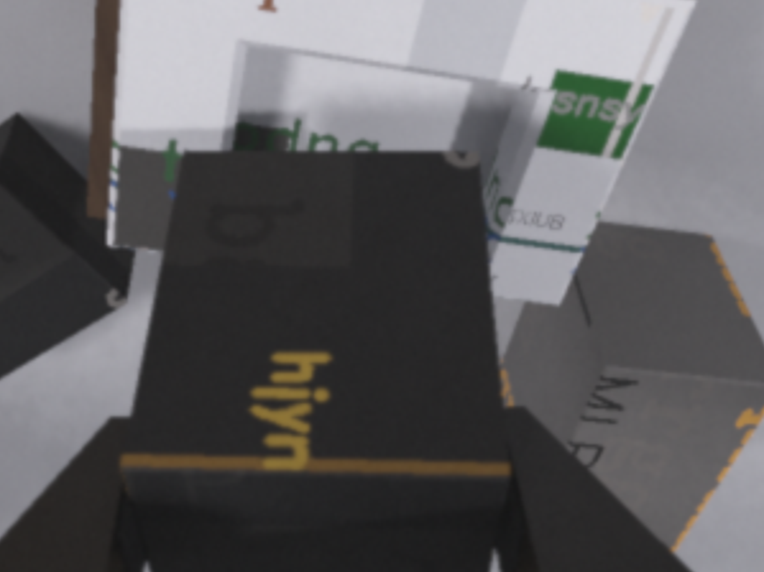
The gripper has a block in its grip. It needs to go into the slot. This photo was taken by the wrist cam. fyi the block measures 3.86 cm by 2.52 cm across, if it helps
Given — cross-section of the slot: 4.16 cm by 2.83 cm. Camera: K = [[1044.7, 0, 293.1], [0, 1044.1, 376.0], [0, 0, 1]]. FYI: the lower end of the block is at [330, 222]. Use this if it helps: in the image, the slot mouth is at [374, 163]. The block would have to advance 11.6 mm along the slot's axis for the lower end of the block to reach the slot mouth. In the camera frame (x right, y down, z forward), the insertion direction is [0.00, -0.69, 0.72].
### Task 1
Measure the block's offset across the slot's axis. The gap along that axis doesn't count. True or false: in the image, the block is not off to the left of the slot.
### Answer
False

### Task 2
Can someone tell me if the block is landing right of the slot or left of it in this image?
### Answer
It's landing left of it.

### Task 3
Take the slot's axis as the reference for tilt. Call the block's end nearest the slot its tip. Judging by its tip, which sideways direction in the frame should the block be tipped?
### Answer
Left

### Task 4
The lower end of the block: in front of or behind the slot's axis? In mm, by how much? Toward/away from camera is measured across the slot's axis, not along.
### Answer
1.6 mm behind

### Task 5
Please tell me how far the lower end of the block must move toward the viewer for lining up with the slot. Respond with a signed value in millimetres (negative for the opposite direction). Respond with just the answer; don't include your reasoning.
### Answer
1.6

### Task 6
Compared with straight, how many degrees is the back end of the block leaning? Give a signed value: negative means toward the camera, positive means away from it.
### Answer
+5°

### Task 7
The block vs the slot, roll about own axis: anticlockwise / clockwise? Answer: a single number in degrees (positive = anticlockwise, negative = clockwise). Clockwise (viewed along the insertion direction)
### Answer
12

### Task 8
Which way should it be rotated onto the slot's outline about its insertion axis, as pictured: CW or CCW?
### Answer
CW
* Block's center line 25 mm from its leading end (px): [324, 355]
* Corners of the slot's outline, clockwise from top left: [246, 52], [541, 98], [482, 257], [221, 222]
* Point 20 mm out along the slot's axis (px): [382, 245]
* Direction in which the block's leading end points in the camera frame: [0.06, -0.76, 0.65]
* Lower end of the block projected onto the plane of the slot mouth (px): [328, 176]
